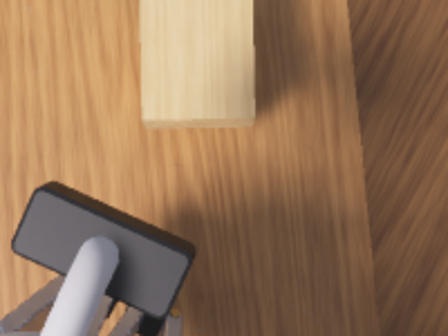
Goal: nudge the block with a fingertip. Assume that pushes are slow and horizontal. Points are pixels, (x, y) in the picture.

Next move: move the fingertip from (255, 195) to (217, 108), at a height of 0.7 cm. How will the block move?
It slides along with almost no turn.
